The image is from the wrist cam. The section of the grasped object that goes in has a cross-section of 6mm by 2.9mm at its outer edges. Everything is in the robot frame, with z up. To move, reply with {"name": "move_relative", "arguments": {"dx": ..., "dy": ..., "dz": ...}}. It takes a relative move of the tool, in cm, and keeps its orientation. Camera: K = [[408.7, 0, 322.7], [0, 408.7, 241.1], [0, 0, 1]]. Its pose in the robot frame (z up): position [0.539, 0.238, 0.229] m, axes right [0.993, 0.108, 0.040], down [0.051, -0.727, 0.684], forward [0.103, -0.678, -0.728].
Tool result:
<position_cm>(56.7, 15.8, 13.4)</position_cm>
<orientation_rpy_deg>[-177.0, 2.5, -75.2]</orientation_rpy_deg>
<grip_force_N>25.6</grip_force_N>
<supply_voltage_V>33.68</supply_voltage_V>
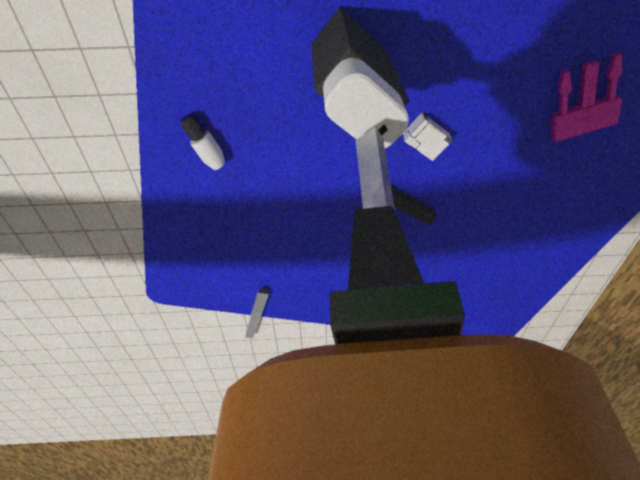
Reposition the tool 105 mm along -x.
{"name": "move_relative", "arguments": {"dx": -10.5, "dy": 0.0, "dz": 0.0}}
